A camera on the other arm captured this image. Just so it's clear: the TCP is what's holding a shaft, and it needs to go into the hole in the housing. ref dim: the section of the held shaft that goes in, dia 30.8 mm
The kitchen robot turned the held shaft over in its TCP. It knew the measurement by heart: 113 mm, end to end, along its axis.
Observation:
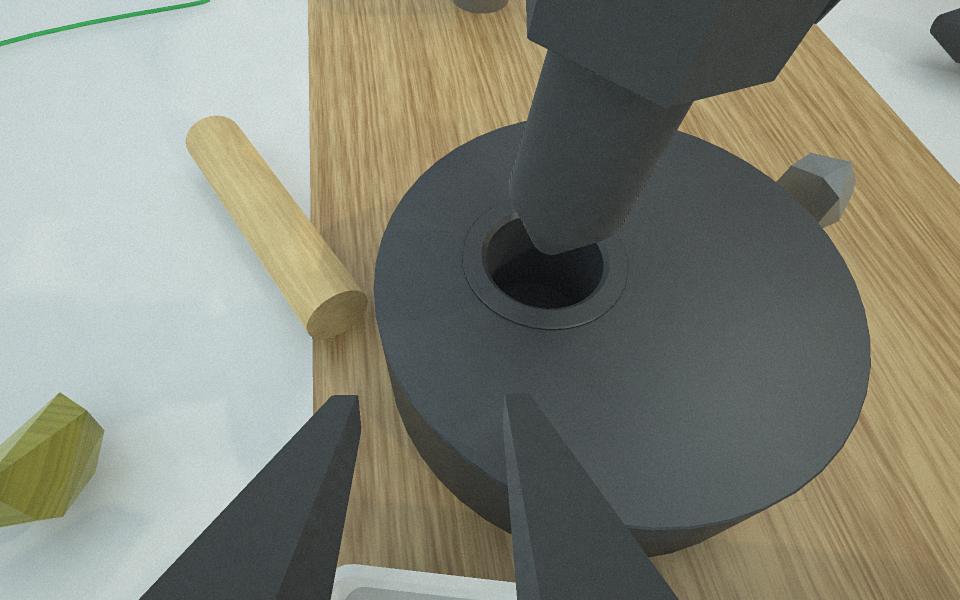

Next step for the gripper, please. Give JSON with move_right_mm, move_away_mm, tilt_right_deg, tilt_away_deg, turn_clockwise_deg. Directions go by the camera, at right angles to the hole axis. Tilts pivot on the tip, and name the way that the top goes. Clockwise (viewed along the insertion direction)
{"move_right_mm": 0.0, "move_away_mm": 2.6, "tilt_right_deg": -7, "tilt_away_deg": -2, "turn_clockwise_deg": 0}
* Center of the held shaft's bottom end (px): (548, 241)
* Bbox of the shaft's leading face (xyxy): [532, 229, 564, 254]
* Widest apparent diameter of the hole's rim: 119 px
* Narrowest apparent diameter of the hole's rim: 93 px
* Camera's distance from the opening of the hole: 16.8 cm
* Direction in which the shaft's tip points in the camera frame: [-0.16, 0.55, 0.82]
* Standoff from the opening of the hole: 9.9 mm
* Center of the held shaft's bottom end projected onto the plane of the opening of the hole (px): (543, 262)
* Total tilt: 8 degrees
